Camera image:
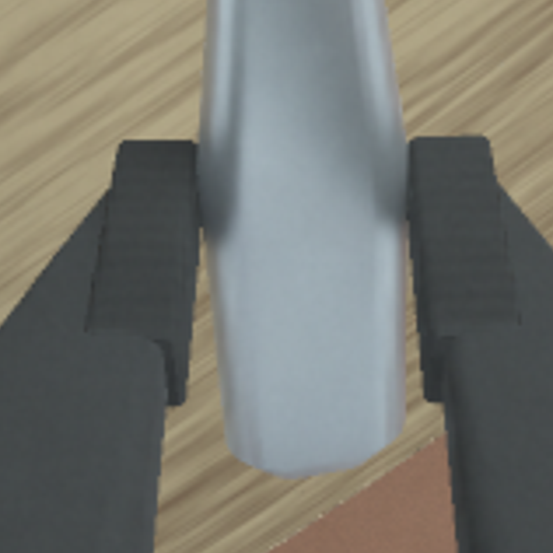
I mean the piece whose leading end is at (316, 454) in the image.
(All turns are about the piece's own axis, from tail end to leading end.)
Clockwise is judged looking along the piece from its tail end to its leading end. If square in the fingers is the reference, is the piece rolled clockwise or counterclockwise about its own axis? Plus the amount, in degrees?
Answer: 12° counterclockwise

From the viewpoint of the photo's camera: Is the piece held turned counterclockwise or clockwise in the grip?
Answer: Counterclockwise
